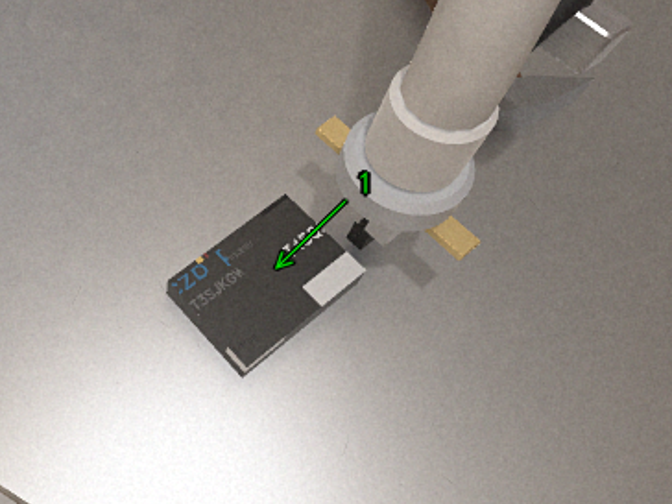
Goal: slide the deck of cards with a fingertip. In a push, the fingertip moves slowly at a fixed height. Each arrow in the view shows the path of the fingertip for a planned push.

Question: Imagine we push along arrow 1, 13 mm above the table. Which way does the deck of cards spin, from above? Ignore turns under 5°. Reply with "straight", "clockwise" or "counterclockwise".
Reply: straight
